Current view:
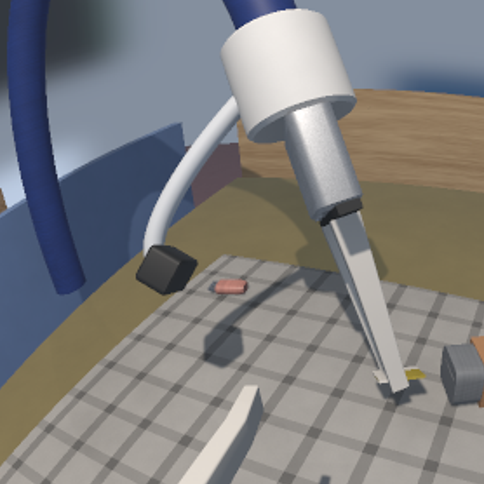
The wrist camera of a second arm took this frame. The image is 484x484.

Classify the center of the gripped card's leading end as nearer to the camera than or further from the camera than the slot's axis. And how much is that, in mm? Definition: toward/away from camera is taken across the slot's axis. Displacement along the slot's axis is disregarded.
Can't tell exactly from this view: probably between 16.0 mm nearer and 3.0 mm further. I'd look again from closer, or from another side.

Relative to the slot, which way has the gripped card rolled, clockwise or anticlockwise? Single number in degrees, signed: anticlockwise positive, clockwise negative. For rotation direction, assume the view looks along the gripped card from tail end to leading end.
26
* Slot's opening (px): (448, 367)
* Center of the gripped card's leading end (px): (420, 371)
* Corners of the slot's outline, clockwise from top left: (444, 355), (453, 378), (453, 380), (444, 357)
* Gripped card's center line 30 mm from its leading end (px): (378, 376)
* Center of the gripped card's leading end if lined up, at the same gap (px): (420, 370)
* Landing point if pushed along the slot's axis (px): (448, 369)
